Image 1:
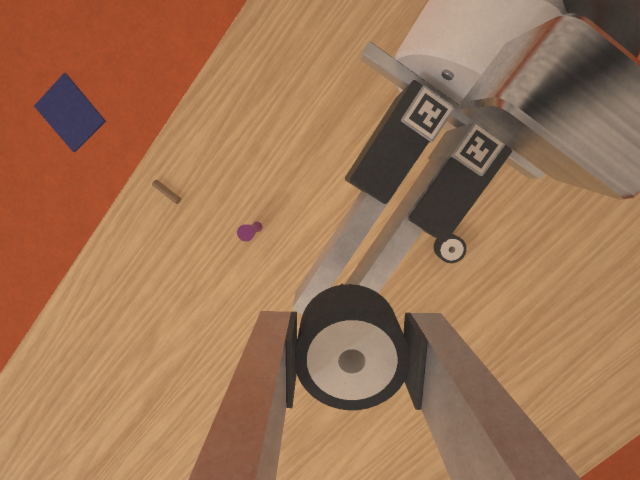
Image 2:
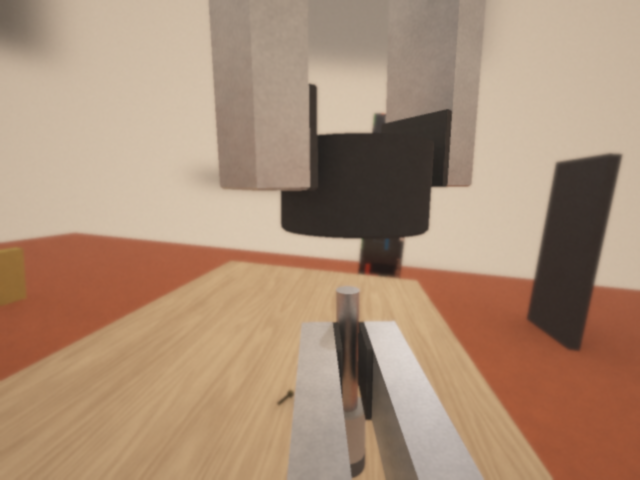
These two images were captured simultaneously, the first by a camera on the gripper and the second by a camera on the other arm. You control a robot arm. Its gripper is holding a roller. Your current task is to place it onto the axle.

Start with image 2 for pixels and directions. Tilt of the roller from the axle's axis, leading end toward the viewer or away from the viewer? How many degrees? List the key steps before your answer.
If it were straight, the roller would be seen about 82° from end-on
It's seen about 84° from end-on
Its rear end leans 84 - 82 = 2° away from the viewer, so its leading end points toward the viewer
Answer: Toward, 2°

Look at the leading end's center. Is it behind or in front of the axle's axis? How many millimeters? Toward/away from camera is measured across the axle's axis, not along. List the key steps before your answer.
Image 2: leading end at (353, 229), axle at (347, 289)
Image 1: leading end at (348, 328), axle at (315, 339)
Let g be the gap along the axis, d the offset away from image 2's camera, and s the offset to the right in image 2
s ≈ 1.3 mm
In image 2 it looks 15.6 mm out along the axis: 0.94 g + 0.33 d = 15.6
In image 1 it looks 12.5 mm across the axis (right is positive): -0.6 d - 0.8 s = 12.5
Solving: g = 24.5 mm, d = -22.6 mm
Answer: In front, 22.6 mm

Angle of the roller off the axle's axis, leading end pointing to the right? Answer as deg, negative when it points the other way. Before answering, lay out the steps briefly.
Leading end at (353, 229)
20 mm back along its center line: (354, 149)
If it were straight, that would be at (354, 149)
The difference has a component of 0.9 px to the right
At about 4.03 px/mm, that's 0.9 / 4.03 = 0.2 mm
Its rear end leans asin(0.2 / 20) = 1° that way, so its leading end points to the left
Answer: -1
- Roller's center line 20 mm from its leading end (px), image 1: (351, 359)
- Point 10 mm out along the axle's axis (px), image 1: (315, 351)
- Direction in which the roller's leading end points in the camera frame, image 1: [0.03, -0.23, 0.97]
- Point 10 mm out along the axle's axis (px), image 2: (348, 261)
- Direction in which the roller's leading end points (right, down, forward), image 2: [-0.01, 0.99, 0.15]
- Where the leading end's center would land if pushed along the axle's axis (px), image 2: (351, 317)
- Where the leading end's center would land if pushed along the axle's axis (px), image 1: (343, 302)
